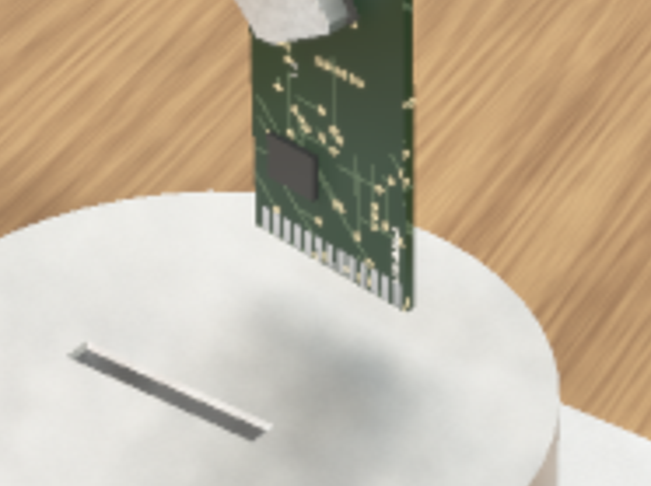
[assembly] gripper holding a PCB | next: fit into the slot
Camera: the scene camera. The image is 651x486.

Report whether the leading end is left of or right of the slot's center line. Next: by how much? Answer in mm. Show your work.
Leading end at (333, 266), slot at (167, 390)
Gap along the axis ≈ 5.4 mm
Pushed straight in, it lands at (334, 301)
Its miss has a component of 171.8 px right
Scale that way ≈ 7.91 px/mm
Offset = 171.8 / 7.91 = 21.7 mm
So: right, 21.7 mm
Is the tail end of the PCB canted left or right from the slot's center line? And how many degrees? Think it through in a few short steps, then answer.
Leading end at (333, 266)
30 mm back along its center line: (329, 65)
If it were straight, that would be at (326, 65)
The difference has a component of 3.2 px right
At about 8.13 px/mm, that's 3.2 / 8.13 = 0.4 mm
Its tail end leans asin(0.4 / 30) = 1° that way, so its leading end points left
So: right, 1°
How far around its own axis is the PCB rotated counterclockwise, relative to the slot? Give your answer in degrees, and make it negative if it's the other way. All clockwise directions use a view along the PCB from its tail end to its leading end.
-9
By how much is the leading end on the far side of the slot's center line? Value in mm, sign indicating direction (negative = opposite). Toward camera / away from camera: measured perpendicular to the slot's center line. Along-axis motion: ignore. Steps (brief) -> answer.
Leading end at (333, 266), slot at (167, 390)
Gap along the axis ≈ 5.4 mm
Pushed straight in, it lands at (334, 301)
Its miss has a component of 80.6 px away from the camera
Scale that way ≈ 4.7 px/mm
Offset = 80.6 / 4.7 = 17.1 mm
So: +17.1
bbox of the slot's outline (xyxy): [72, 344, 266, 437]
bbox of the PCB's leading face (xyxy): [256, 221, 414, 314]
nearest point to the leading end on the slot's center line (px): (164, 354)
